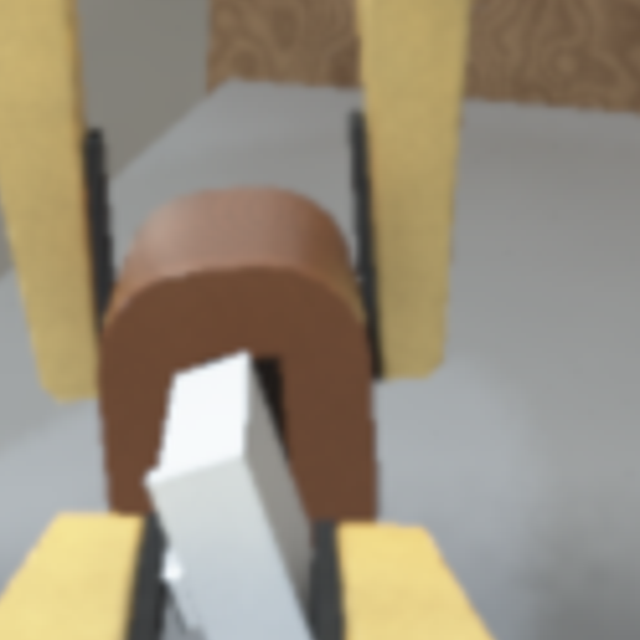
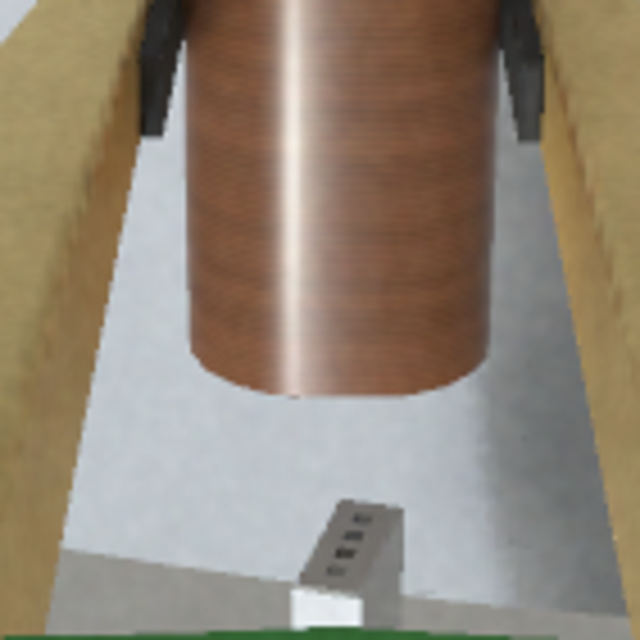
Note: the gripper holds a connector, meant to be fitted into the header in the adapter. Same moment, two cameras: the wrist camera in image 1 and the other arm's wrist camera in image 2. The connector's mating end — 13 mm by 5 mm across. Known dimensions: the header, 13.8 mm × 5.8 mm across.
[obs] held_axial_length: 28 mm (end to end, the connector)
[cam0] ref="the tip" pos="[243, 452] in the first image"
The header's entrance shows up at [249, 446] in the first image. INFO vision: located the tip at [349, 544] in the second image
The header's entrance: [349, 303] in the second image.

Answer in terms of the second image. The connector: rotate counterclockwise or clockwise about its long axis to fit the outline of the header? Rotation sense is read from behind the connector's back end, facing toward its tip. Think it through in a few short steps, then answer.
Across its tip, its midline runs from [316, 539] to [383, 549]
Matched to the header, that would run from [315, 544] to [384, 544]
So it's rolled about 15° counterclockwise
So: Clockwise
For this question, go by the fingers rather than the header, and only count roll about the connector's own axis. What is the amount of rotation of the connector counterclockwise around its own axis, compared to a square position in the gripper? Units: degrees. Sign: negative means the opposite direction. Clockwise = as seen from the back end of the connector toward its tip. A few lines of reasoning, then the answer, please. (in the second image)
Across its tip, its midline runs from [316, 539] to [383, 549]
Square in the fingers, that would run from [315, 546] to [383, 542]
So it's rolled about 21° counterclockwise
So: 21
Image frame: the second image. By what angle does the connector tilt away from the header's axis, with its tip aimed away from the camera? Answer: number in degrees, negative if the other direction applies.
1
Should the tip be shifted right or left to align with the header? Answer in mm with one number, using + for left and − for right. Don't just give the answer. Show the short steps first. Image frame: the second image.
Tip at [349, 544], header at [349, 303]
Gap along the axis ≈ 17.7 mm
Pushed straight in, it lands at [350, 333]
Its miss has a component of 1.1 px right
Scale that way ≈ 14.26 px/mm
Offset = 1.1 / 14.26 = 0.1 mm
So: 0.1
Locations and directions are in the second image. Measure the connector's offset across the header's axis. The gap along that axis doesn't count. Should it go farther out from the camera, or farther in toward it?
Farther out from the camera, 4.7 mm.
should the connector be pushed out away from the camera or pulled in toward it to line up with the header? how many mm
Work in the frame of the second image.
pushed out away from the camera, 4.7 mm
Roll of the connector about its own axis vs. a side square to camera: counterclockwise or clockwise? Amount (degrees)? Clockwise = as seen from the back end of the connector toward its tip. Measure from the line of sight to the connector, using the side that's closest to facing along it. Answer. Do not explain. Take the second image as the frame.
15 deg counterclockwise
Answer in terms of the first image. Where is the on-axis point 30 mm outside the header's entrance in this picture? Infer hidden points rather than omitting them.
[246, 577]
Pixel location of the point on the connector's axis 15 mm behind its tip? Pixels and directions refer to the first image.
[240, 517]
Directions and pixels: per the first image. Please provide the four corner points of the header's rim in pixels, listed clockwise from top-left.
[204, 360], [281, 355], [293, 529], [218, 534]
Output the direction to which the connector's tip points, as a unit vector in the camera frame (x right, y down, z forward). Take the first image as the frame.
[-0.08, -0.16, 0.98]
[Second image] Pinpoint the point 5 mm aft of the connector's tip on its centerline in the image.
[349, 600]
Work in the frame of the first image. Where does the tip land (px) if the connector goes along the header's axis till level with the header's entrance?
[245, 386]
